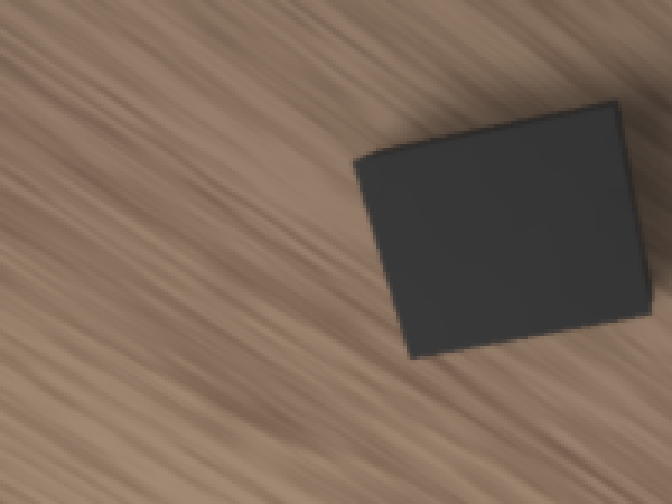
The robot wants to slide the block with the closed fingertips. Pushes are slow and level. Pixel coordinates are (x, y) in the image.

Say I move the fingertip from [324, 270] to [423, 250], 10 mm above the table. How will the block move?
It slides along with almost no turn.
